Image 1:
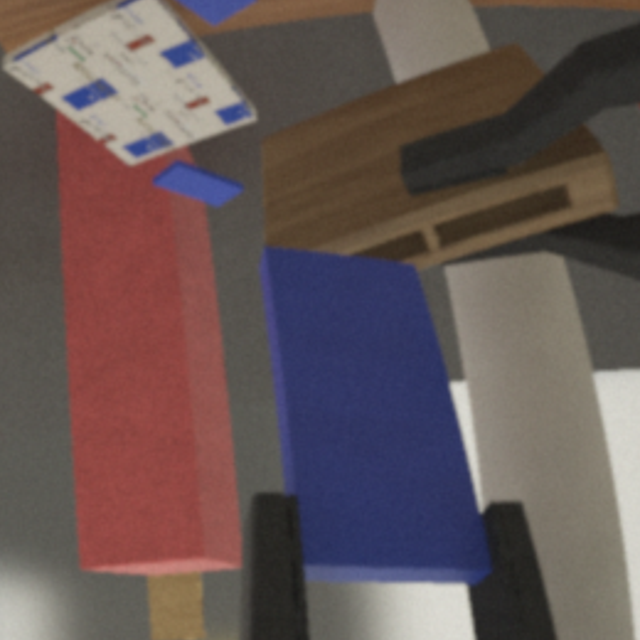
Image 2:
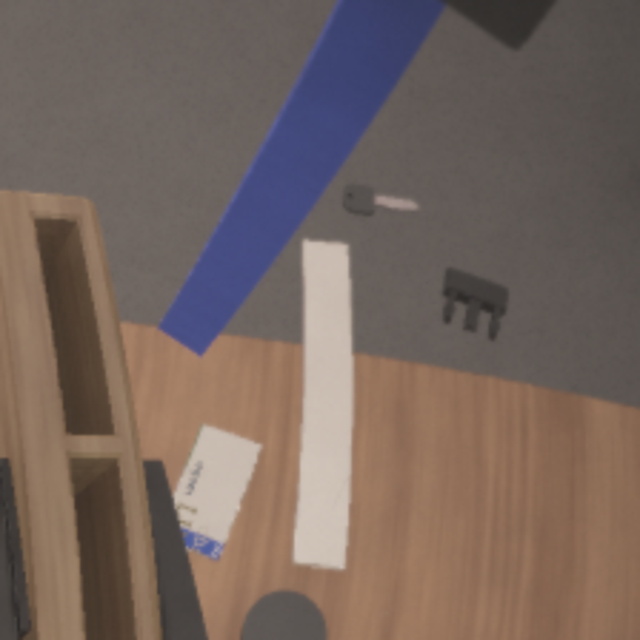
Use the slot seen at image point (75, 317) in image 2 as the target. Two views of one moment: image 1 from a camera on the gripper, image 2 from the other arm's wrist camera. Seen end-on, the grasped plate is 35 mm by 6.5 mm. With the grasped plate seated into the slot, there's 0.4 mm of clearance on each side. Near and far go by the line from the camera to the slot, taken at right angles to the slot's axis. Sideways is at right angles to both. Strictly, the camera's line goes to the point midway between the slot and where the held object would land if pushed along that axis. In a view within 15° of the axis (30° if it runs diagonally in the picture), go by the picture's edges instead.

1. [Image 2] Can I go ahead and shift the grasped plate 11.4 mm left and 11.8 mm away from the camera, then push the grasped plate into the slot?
Not yet. That move goes the wrong way. Tilt the grasped plate's rear end 5° right and 6° away from the camera, pivoting on its leading end. Twist it 38° counterclockwise, as seen from its rear end. Move the grasped plate 11.4 mm left and 11.8 mm towards the camera. Then guide it straight in.
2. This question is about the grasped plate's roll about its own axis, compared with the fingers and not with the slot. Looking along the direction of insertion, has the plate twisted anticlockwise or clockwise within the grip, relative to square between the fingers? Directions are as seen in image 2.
clockwise
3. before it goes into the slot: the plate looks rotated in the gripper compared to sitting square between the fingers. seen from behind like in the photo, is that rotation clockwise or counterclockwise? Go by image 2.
clockwise
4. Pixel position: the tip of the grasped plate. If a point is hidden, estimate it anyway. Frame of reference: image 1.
(338, 264)
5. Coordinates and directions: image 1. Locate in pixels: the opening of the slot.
(361, 264)
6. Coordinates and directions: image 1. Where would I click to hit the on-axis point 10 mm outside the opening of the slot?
(365, 288)
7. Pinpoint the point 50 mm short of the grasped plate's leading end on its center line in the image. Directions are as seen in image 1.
(376, 452)
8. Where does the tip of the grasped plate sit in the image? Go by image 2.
(231, 249)
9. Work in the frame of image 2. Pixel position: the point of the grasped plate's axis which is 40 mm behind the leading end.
(357, 38)
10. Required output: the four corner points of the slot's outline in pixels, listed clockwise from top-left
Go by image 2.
(34, 214), (78, 218), (116, 433), (68, 432)
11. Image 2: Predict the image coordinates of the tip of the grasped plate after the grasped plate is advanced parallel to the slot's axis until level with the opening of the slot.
(173, 317)
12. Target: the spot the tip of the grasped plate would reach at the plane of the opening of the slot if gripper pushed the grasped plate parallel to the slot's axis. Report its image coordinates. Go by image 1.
(331, 217)
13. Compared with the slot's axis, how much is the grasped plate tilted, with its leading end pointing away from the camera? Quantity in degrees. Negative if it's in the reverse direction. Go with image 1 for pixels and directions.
-7
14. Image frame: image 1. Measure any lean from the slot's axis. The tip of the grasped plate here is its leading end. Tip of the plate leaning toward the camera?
Yes
